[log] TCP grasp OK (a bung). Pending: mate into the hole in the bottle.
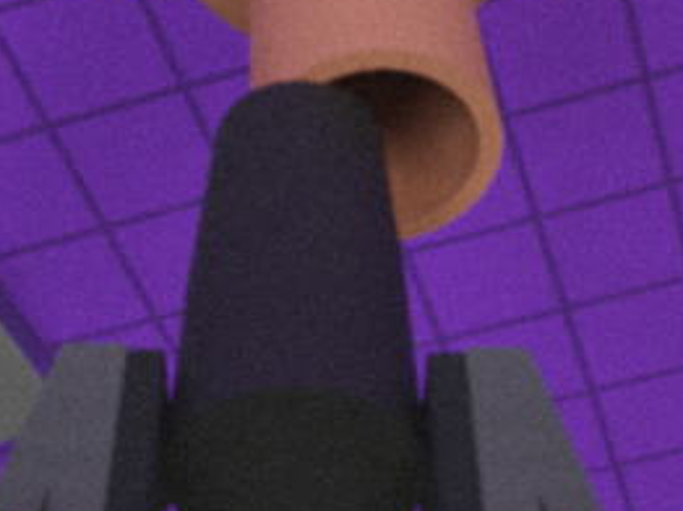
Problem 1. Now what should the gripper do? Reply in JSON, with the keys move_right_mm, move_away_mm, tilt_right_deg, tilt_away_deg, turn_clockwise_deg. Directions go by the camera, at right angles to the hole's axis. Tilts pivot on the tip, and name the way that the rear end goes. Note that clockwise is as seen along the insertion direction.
{"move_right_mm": 6.0, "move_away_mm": 1.4, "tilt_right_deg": 2, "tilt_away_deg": 0, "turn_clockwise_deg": 0}
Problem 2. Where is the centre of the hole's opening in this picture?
(377, 151)
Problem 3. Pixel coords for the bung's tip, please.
(298, 147)
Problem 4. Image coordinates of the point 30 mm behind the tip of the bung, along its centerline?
(294, 466)
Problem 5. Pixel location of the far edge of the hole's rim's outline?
(382, 227)
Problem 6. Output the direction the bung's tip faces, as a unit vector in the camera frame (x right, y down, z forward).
[0.00, -0.58, 0.81]
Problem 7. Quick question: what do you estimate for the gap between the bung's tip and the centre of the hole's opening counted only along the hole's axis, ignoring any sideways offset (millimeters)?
0.4 mm
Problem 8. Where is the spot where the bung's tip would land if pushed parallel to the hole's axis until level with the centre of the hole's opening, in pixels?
(298, 144)
